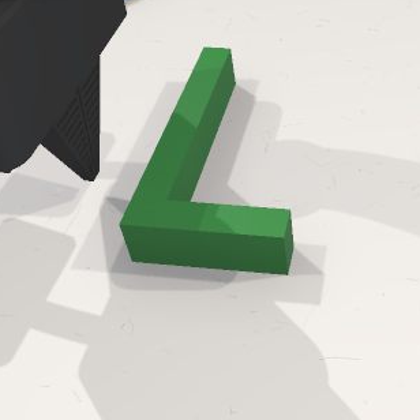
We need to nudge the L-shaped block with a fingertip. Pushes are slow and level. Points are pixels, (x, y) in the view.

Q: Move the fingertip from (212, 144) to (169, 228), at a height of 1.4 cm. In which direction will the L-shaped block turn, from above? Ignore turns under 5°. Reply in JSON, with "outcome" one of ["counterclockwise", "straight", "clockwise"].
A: {"outcome": "straight"}
